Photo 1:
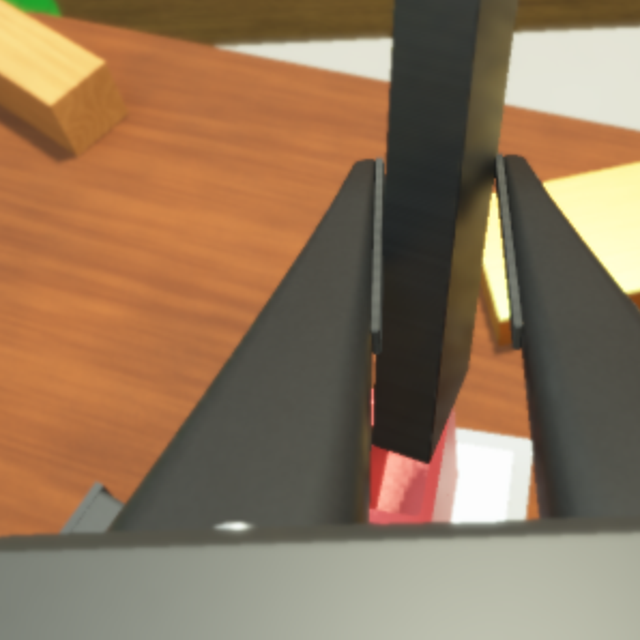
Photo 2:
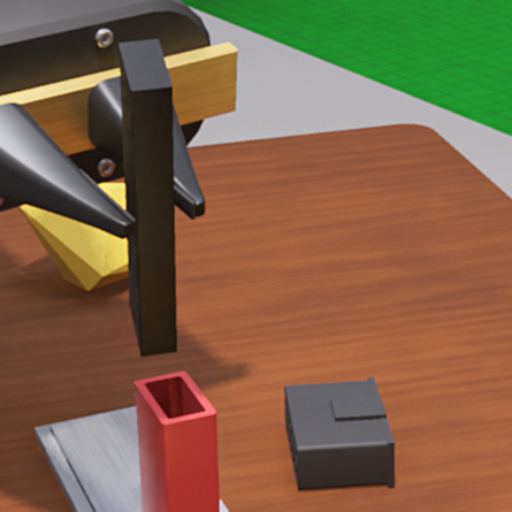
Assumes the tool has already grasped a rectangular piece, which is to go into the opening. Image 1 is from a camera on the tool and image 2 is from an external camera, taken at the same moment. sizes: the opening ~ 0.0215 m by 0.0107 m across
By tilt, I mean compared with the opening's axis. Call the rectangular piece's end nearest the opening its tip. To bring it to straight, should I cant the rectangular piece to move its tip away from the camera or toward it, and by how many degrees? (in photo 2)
Tip toward the camera, 17°
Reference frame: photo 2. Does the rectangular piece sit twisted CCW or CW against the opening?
It sits twisted 9° CW.
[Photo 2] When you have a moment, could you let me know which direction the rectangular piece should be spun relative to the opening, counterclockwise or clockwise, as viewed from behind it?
Counterclockwise
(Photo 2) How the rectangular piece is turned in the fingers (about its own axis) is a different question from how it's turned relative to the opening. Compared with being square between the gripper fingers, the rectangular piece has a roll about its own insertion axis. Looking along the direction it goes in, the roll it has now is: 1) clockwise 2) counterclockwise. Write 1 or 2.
1
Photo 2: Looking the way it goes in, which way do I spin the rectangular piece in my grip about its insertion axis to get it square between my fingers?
Counterclockwise
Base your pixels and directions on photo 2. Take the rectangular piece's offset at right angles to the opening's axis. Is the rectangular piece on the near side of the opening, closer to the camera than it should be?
Yes
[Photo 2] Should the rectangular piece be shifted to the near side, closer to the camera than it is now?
No
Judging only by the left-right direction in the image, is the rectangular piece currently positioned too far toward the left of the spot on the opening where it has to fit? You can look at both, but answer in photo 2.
Yes
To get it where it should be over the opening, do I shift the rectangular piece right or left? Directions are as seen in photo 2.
right
